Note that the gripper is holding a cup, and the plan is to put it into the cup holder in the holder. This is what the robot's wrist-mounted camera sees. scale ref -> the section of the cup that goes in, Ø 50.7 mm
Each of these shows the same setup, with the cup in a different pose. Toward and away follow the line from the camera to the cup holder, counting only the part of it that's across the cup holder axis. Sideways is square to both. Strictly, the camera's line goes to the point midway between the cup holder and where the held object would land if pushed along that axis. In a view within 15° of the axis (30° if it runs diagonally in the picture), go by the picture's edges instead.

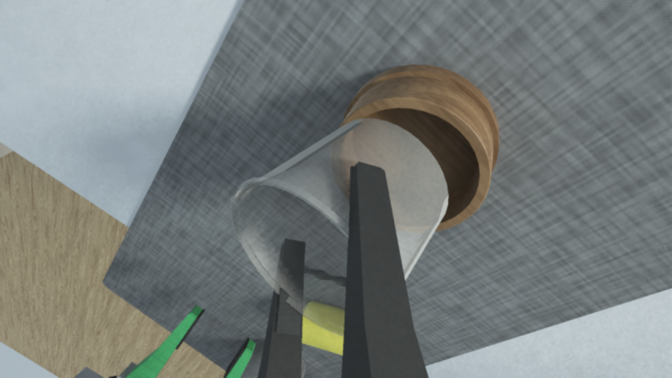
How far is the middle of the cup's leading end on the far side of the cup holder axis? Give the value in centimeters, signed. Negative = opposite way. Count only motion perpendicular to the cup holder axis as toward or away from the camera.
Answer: -0.3
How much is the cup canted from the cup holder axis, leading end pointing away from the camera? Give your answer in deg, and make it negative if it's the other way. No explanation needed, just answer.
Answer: -6.8
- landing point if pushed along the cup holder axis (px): (392, 162)

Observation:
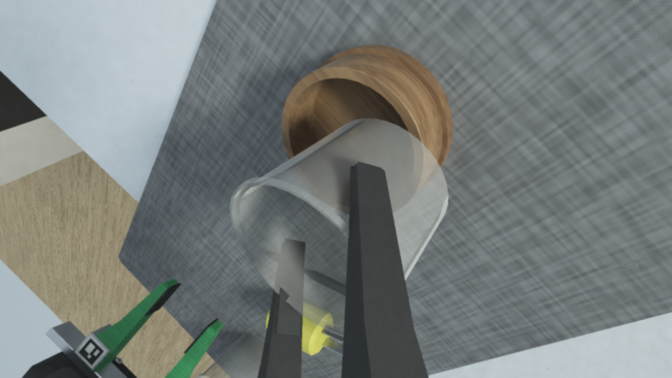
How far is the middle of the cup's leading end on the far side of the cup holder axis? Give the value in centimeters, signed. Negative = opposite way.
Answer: -0.7
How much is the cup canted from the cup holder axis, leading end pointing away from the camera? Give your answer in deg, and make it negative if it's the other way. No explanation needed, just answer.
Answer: -9.2
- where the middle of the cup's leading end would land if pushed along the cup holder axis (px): (390, 173)

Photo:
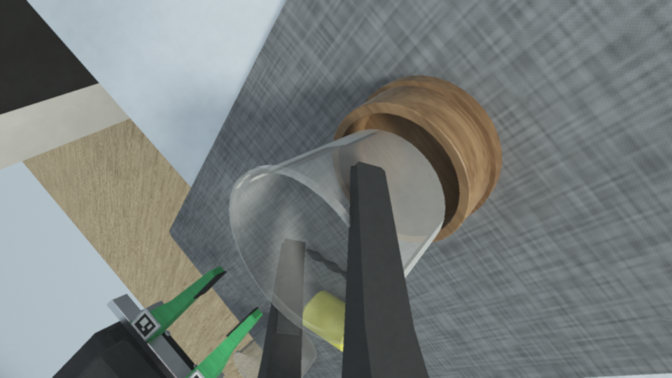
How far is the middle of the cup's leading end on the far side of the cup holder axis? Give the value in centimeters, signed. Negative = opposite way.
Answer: -0.3
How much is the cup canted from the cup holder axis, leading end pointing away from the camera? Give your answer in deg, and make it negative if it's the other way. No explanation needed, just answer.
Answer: 3.1
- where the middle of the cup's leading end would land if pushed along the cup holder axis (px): (400, 176)
